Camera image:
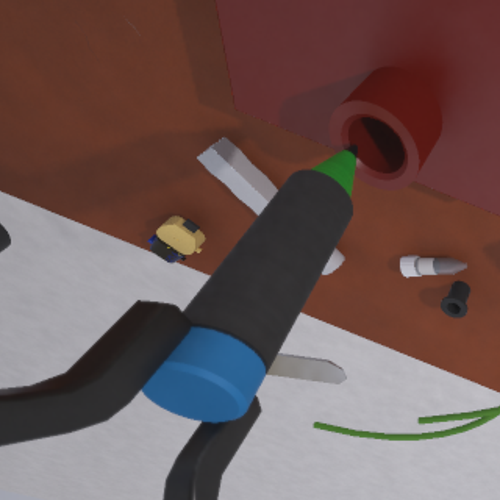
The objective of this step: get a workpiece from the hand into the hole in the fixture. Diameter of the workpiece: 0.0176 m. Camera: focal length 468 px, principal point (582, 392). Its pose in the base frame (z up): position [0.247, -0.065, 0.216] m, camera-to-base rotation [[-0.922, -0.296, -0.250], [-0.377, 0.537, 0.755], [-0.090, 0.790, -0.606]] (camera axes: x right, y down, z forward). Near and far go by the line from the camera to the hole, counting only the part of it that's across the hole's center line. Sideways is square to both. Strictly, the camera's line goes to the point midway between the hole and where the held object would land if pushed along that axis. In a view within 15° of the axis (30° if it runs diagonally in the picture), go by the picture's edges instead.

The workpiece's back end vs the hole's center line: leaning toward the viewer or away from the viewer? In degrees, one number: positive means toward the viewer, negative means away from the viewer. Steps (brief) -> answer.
If it were straight, the workpiece would be seen about 37° from end-on
It's seen about 31° from end-on
Its back end leans 37 - 31 = 6° toward the viewer, so its leading end points away from the viewer
=> 6

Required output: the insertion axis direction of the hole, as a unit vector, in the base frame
[0.00, 0.00, -1.00]

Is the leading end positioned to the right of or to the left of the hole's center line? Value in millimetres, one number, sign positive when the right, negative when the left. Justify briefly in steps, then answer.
Leading end at (355, 146), hole at (375, 148)
Gap along the axis ≈ 0.3 mm
Pushed straight in, it lands at (355, 146)
Its miss has a component of 16.7 px to the left
Scale that way ≈ 3.63 px/mm
Offset = 16.7 / 3.63 = 4.6 mm
=> -4.6

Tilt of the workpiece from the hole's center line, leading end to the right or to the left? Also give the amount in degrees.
3° left

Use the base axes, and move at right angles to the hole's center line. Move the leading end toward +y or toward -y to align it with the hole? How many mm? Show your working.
Move to the right ≈ 4.6 mm, along [-0.89, 0.46, 0.00]
Move away from the viewer ≈ -4.6 mm, along [0.46, 0.89, 0.00]
y: 4.6 × 0.46 + -4.6 × 0.89 = -2.0 mm
=> 2.0 mm -y

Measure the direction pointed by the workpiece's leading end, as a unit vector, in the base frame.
[0.09, 0.08, -0.99]

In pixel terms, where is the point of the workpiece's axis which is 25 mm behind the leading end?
(331, 182)

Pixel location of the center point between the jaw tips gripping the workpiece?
(213, 356)

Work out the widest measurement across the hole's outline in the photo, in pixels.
66

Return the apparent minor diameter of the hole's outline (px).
44

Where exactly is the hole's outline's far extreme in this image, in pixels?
(361, 165)

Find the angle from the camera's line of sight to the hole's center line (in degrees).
36
